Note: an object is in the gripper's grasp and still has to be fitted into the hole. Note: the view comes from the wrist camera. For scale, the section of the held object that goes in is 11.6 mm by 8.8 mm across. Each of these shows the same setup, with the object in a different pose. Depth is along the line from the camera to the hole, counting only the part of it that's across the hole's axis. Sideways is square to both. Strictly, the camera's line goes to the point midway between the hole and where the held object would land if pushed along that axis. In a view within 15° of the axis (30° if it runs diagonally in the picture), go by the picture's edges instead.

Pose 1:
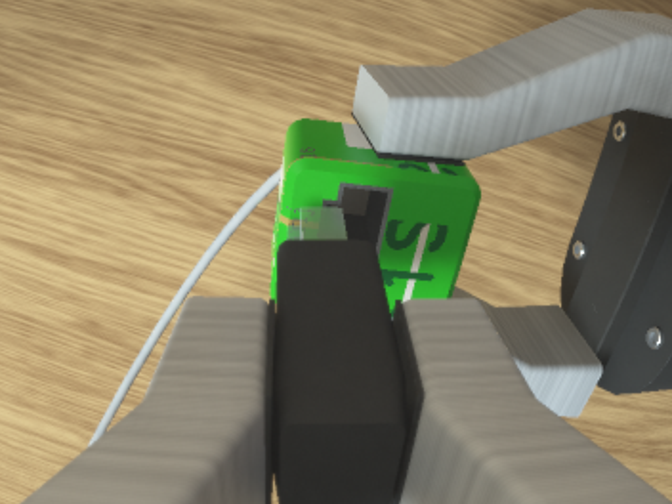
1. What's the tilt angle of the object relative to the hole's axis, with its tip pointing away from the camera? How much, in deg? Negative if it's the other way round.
0
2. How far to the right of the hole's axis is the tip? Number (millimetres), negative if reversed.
-7
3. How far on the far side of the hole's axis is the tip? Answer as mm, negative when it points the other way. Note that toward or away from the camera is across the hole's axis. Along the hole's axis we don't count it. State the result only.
1

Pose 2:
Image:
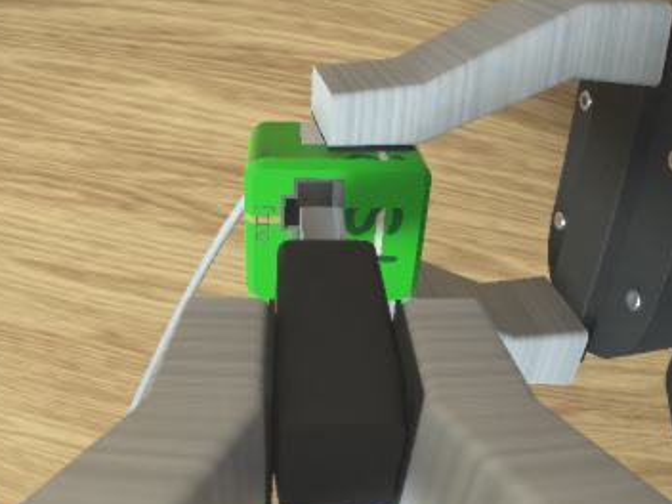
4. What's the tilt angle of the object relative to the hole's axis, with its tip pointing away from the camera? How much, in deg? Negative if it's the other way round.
0
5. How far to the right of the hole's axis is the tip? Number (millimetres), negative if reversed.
0
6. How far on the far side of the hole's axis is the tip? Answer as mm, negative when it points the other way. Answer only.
0

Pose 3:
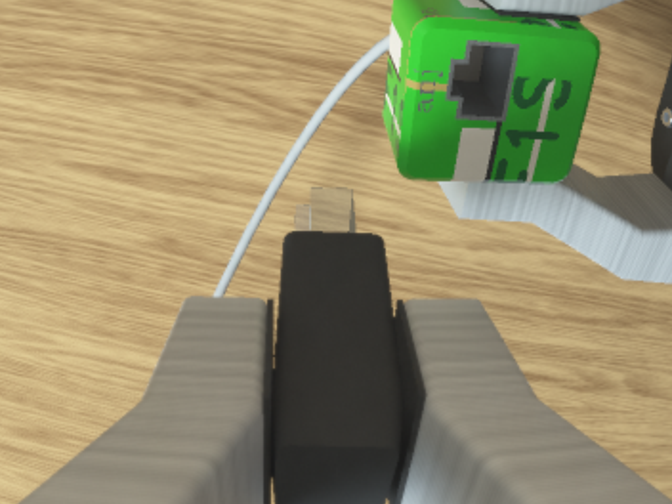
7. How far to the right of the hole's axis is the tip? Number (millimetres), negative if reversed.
-31
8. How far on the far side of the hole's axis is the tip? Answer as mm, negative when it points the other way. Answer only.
10

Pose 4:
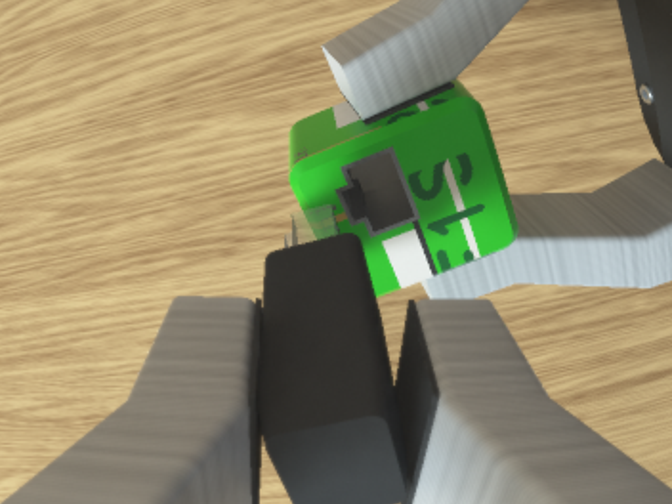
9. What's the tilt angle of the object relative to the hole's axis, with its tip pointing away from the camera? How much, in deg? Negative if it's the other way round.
0
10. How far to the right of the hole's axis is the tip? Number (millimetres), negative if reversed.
-11
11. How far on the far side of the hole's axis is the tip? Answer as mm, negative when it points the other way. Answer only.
6

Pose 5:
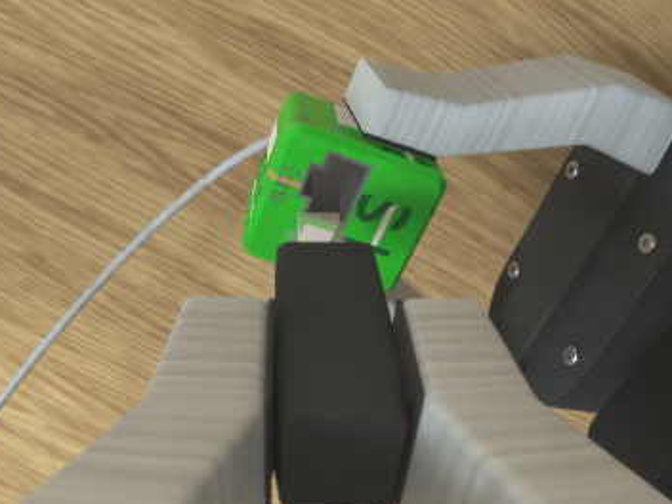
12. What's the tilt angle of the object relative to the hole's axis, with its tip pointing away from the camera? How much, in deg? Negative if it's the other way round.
2
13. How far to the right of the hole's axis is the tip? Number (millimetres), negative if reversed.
-4
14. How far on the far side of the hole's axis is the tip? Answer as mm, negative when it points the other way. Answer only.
2

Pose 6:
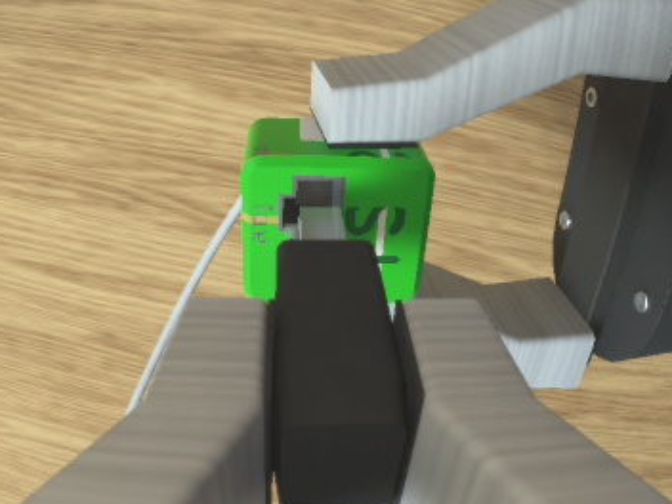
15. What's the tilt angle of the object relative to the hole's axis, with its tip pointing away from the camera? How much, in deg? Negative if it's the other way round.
0
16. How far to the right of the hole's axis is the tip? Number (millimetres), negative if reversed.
0
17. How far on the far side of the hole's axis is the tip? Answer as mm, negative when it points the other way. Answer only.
2

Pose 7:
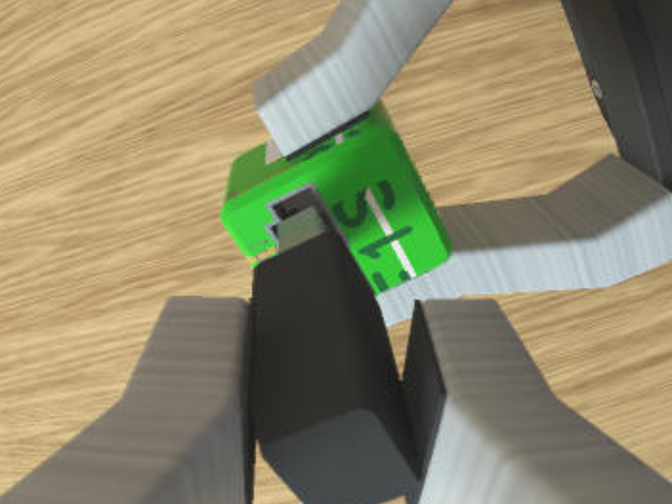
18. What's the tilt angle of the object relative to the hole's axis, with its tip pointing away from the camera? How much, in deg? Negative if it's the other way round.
1
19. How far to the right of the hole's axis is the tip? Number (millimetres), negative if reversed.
0
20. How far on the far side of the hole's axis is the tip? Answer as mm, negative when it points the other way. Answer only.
2
